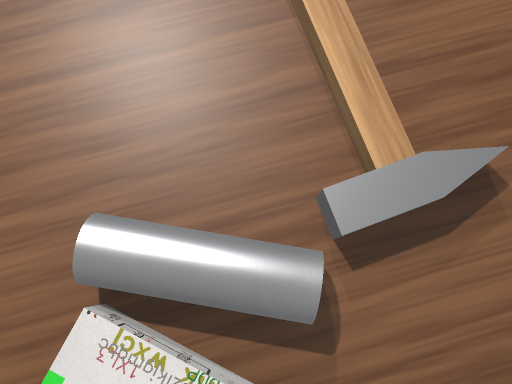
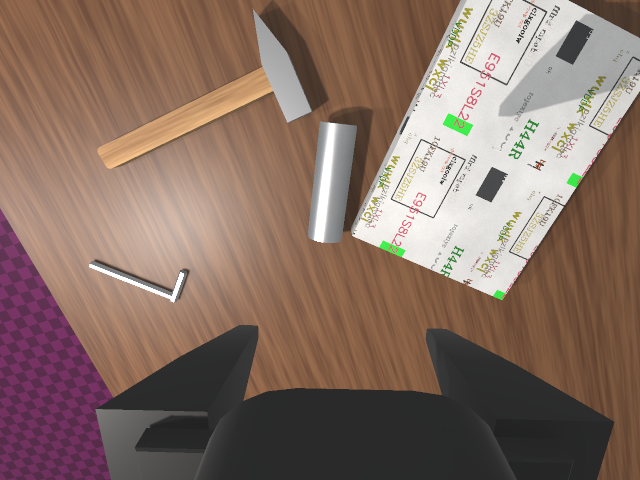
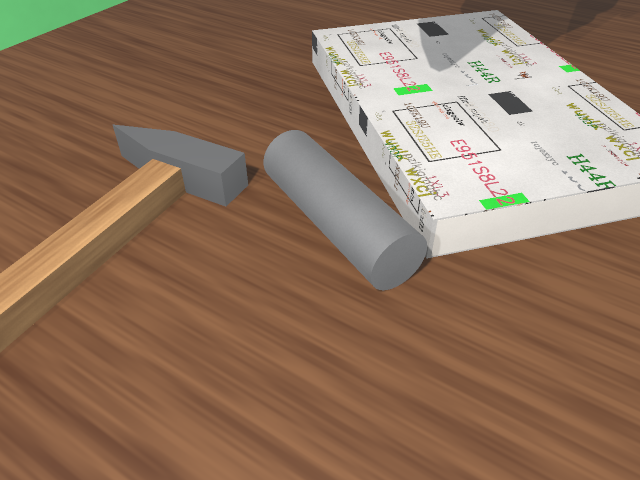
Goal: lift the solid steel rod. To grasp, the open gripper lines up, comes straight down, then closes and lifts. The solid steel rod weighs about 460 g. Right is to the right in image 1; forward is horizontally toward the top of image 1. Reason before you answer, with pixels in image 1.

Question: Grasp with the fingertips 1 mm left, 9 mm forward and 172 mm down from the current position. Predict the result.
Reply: Open fingertips: (122, 333) and (140, 172)
Their height above the table: 26 mm
Way in: clear.
The fingers overlap it by 3 mm from their tips.
They meet a corner or a slope.
That's too steep for friction to hold.
Answer: It slips out of the fingers as they lift.
